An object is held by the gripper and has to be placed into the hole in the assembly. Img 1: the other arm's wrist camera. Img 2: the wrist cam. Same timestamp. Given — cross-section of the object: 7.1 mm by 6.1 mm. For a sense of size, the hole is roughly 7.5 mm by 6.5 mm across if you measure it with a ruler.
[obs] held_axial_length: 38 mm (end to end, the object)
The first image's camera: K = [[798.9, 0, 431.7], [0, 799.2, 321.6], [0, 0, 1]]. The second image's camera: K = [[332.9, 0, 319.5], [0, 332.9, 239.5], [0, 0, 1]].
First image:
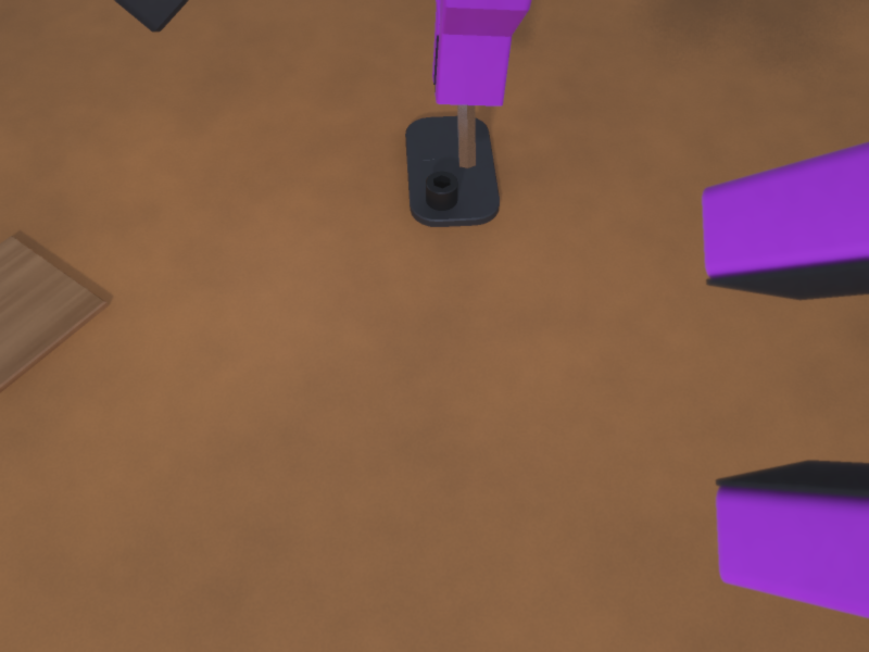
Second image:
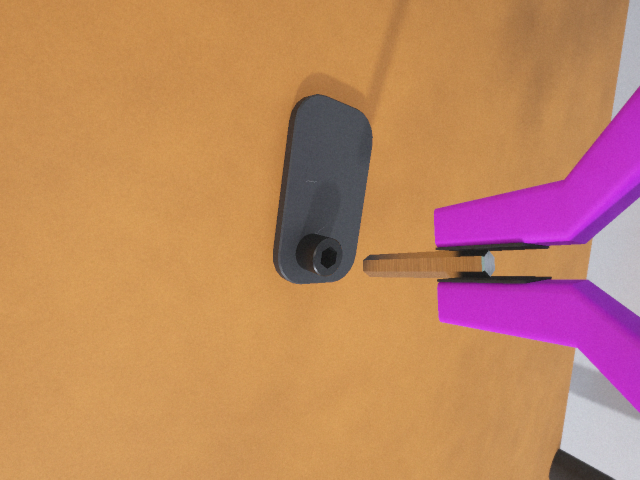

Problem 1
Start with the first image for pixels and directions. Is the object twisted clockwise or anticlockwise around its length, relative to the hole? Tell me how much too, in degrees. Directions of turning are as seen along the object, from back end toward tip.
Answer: 0°
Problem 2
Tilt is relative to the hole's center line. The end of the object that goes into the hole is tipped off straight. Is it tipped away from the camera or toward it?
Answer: toward
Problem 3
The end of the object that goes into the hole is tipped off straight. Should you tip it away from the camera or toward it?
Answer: away
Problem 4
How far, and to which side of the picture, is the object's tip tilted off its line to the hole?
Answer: 2° to the right
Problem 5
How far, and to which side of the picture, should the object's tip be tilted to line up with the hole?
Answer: 2° to the left
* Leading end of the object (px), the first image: (467, 164)
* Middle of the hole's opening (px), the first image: (441, 181)
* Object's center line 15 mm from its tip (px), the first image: (466, 127)
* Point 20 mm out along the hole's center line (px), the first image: (442, 141)
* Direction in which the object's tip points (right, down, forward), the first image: [0.04, 0.77, 0.63]
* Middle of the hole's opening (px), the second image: (328, 257)
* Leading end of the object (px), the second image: (368, 265)
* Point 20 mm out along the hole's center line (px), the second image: (376, 272)
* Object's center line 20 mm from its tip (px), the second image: (423, 264)
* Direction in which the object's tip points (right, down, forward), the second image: [-0.63, 0.07, 0.77]
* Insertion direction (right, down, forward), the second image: [-0.64, -0.17, 0.75]
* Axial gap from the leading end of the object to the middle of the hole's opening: 8.9 mm
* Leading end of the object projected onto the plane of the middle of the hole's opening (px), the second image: (349, 259)
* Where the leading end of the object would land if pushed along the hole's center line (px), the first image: (466, 182)
